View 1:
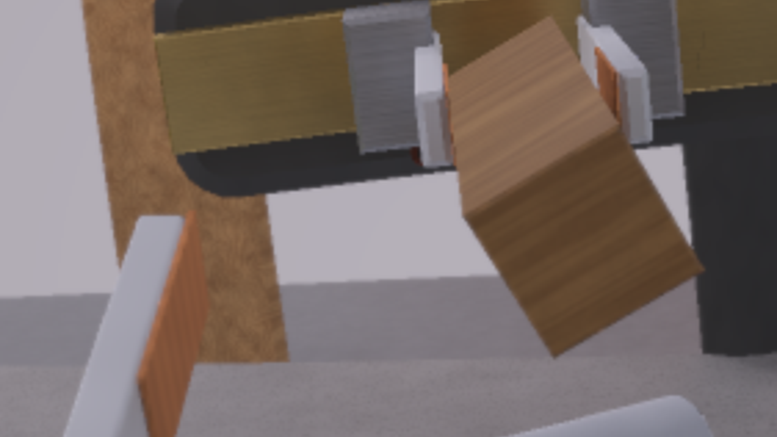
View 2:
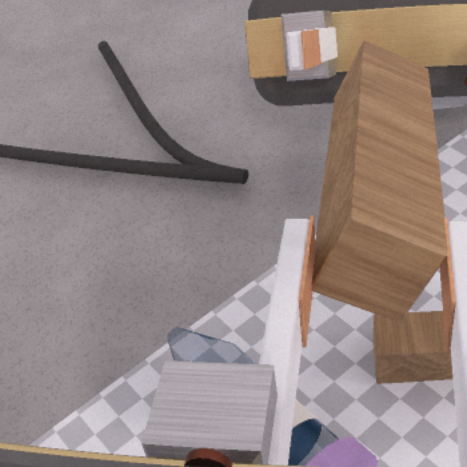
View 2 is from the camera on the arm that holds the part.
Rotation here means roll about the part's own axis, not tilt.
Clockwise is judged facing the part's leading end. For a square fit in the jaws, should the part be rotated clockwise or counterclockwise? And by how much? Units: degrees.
clockwise, 25°

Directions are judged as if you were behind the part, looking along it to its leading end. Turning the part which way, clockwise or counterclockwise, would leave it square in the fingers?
counterclockwise

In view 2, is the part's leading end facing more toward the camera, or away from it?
away

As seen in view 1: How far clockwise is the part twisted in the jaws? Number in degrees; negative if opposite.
-25
